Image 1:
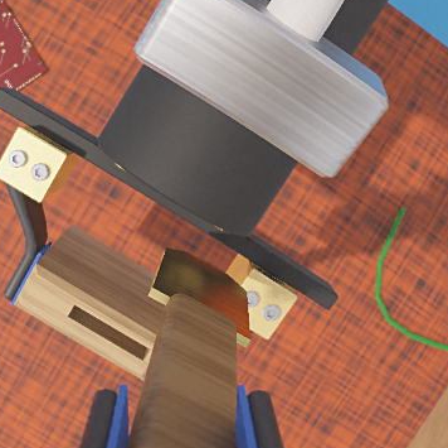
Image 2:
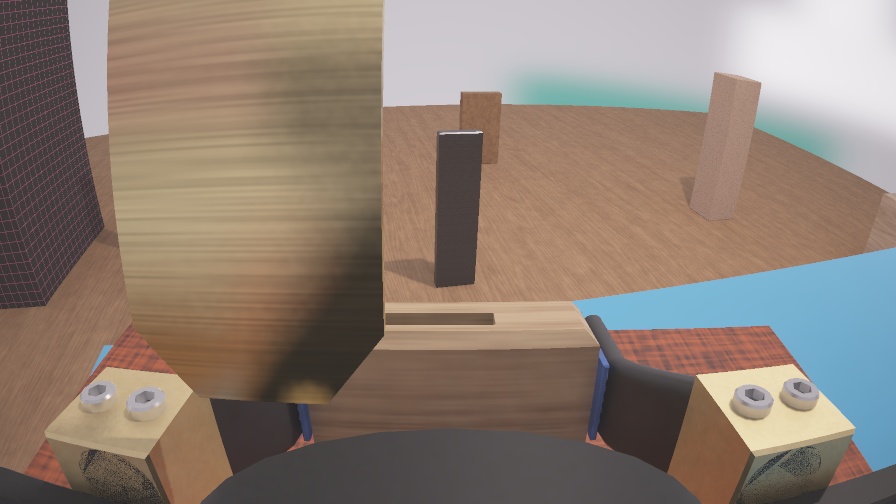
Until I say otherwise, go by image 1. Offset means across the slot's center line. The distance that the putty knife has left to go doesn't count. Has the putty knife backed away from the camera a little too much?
No
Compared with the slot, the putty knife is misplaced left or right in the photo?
Right
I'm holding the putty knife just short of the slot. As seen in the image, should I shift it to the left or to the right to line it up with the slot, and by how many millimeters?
To the left, 24.5 mm
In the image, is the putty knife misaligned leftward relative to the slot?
No
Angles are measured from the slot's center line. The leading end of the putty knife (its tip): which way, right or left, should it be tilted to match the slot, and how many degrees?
Left, 2°
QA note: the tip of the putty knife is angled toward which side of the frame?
Right
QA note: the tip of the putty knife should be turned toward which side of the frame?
Left
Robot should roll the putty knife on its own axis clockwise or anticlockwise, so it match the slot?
clockwise
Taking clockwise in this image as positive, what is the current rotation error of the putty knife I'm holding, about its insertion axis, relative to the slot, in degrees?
-4°
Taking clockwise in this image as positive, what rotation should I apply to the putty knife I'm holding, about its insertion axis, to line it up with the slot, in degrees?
+4°
